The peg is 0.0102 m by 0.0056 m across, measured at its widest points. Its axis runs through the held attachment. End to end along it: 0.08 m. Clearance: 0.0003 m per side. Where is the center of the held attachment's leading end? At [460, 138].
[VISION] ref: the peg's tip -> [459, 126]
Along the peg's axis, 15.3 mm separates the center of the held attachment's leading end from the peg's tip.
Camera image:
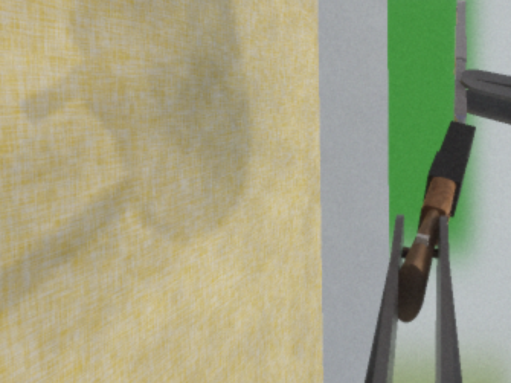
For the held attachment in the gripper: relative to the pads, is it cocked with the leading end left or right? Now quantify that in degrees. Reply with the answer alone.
13° right
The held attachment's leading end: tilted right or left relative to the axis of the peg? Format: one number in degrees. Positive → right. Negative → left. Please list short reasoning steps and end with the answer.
Leading end at [460, 138]
50 mm back along its center line: [433, 219]
If it were straight, that would be at [460, 222]
The difference has a component of 26.6 px left
At about 2.94 px/mm, that's 26.6 / 2.94 = 9.0 mm
Its tail end leans asin(9.0 / 50) = 10° that way, so its leading end points right
So: 10
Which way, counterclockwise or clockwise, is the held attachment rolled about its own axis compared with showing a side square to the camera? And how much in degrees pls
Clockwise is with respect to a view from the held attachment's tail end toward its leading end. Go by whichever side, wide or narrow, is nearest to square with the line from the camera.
6° counterclockwise
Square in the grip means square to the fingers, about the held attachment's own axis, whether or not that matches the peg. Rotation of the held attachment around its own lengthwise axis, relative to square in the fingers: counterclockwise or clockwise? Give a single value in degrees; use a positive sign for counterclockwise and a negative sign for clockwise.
-5
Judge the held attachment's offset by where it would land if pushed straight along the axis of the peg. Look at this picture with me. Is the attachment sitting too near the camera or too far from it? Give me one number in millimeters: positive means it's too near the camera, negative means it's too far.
+3.8 mm
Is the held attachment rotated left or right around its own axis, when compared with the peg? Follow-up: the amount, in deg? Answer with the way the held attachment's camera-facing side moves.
5° right
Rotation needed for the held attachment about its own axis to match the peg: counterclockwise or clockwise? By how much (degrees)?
5° counterclockwise
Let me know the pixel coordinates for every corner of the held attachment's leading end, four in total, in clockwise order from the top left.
[450, 120], [476, 126], [469, 155], [445, 149]
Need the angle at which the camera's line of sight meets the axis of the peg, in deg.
33
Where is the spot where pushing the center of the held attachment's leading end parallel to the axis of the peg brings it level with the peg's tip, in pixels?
[460, 119]
